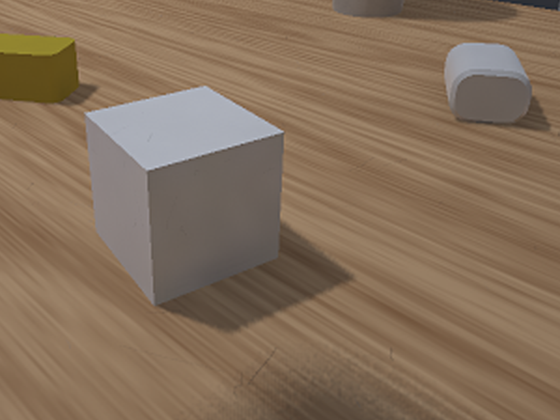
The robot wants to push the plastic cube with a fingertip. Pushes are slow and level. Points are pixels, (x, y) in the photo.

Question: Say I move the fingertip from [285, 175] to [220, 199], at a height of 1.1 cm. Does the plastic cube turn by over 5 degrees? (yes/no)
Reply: no
